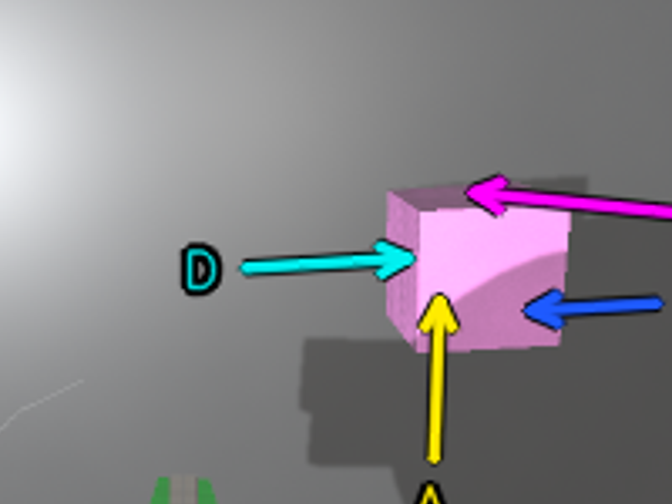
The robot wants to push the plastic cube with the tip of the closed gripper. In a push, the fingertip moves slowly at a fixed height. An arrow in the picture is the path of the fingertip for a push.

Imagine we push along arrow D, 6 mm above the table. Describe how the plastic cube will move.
It slides along with almost no turn.
